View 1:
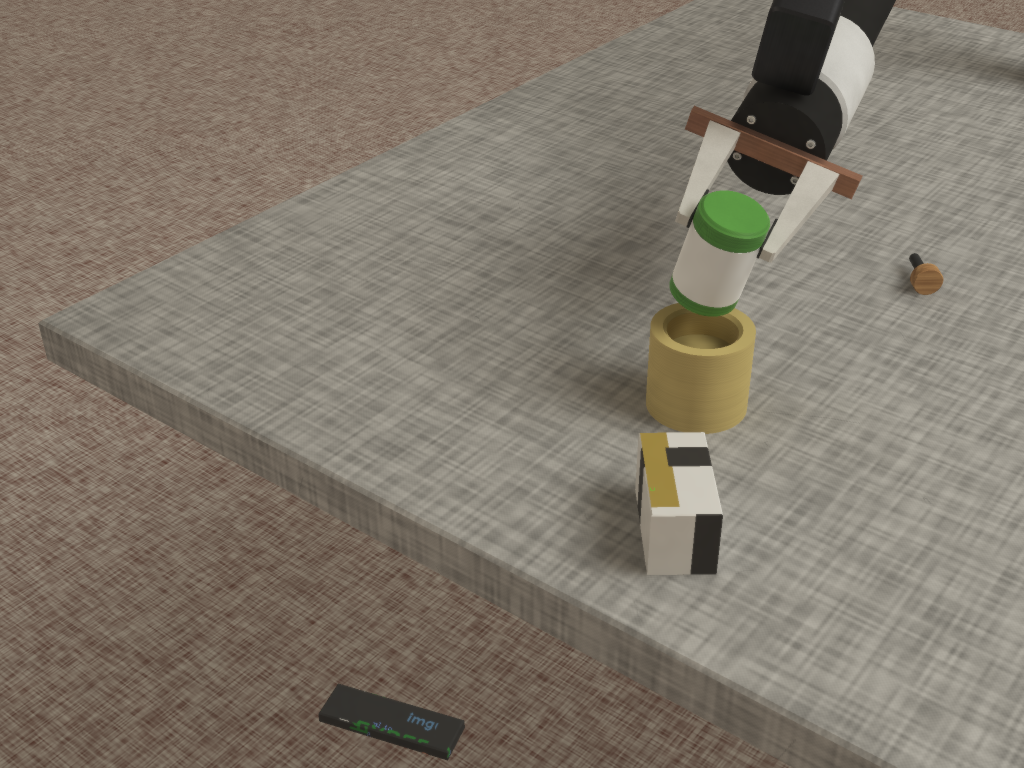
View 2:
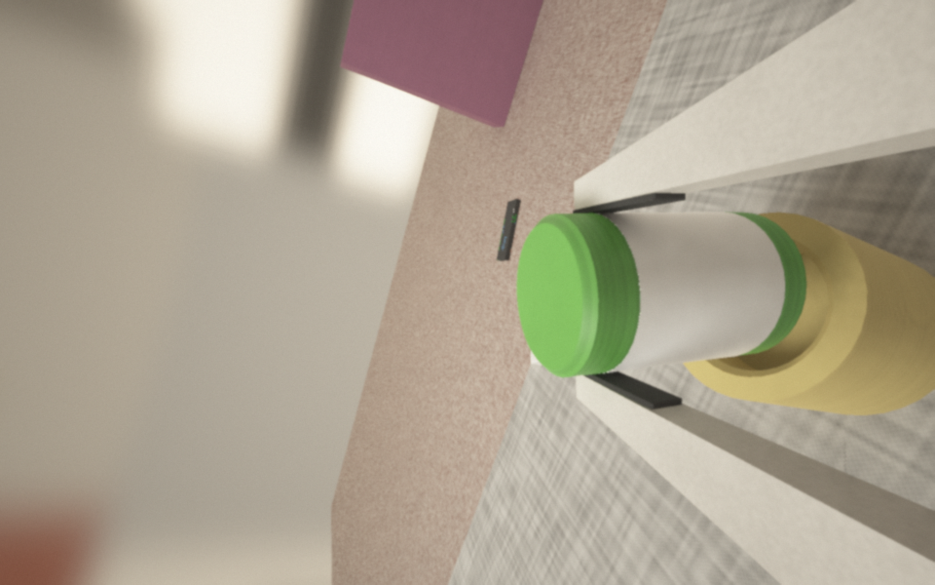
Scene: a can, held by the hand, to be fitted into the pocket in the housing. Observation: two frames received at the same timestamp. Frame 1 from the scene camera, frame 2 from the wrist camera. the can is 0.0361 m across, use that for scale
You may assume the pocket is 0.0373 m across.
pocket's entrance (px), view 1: (703, 327)
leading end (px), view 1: (702, 294)
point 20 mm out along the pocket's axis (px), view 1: (706, 293)
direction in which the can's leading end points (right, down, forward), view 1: [-0.19, 0.68, 0.71]
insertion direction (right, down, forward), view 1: [0.01, 0.83, 0.56]
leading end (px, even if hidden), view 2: (739, 283)
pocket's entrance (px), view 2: (747, 304)
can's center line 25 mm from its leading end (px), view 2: (658, 288)
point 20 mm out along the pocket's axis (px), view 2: (699, 291)
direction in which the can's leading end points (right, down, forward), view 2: [0.96, -0.06, 0.27]
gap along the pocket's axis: 15 mm
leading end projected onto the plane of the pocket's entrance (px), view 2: (775, 294)
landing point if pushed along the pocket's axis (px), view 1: (699, 319)
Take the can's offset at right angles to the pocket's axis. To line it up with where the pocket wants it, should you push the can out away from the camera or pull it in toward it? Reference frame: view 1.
Pull in
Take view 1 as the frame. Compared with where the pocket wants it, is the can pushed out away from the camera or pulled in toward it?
Pushed out
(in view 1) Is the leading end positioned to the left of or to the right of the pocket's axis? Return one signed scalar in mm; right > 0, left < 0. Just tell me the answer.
-2
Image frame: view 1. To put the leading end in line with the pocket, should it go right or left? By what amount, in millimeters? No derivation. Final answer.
2 mm right
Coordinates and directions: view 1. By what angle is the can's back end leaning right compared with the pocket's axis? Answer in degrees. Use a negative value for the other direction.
13.1
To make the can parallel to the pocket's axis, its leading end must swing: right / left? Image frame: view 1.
right
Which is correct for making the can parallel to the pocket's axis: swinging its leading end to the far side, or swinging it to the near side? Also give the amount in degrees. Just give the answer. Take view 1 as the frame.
9.6 degrees to the near side
